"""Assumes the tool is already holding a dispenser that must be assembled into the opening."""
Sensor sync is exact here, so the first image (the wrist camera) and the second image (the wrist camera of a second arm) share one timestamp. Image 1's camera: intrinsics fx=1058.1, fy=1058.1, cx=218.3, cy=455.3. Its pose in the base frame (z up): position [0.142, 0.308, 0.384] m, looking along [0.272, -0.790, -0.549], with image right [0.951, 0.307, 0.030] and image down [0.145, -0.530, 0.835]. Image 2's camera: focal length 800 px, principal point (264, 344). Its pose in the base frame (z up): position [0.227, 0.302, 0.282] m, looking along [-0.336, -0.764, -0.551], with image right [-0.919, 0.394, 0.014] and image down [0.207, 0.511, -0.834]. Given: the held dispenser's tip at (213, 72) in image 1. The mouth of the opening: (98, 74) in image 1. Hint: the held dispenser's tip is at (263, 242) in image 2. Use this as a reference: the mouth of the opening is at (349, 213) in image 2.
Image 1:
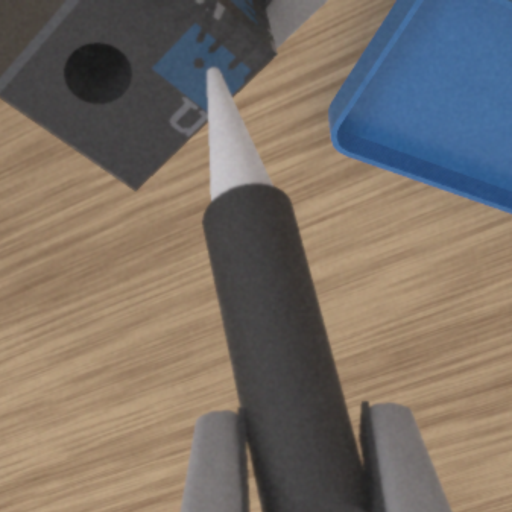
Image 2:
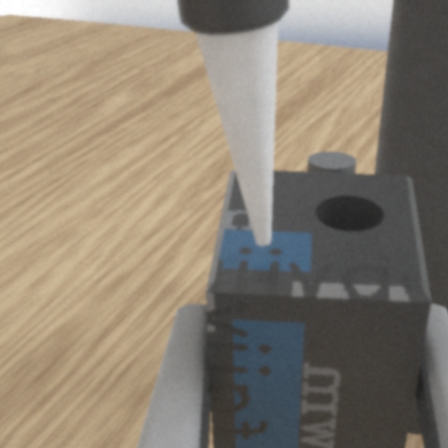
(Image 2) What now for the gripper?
Tilt the dispenser's tail end 7 degrees to the right and 3 degrees nearer to the camera, pivoting on its leading end. Move the dispenser 14 mm to the right and 15 mm further from the camera. Then guide it straight in.
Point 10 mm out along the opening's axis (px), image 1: (100, 106)
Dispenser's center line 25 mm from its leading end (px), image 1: (237, 173)
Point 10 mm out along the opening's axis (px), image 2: (354, 160)
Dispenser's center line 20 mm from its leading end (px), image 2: (248, 120)
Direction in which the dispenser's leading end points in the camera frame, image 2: [0.11, 0.80, 0.59]
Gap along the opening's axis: 3 mm
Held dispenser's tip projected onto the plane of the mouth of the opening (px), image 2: (263, 256)
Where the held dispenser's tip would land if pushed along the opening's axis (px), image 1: (211, 64)
